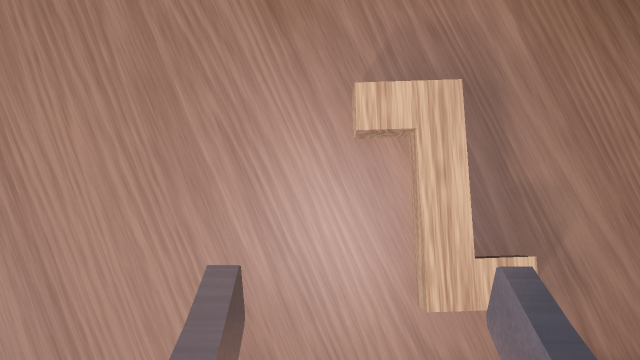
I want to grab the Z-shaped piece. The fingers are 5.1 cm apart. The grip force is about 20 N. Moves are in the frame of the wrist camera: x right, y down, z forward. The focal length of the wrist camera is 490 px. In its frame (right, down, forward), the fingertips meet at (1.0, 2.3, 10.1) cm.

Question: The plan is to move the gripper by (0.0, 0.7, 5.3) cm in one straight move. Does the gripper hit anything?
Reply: No.
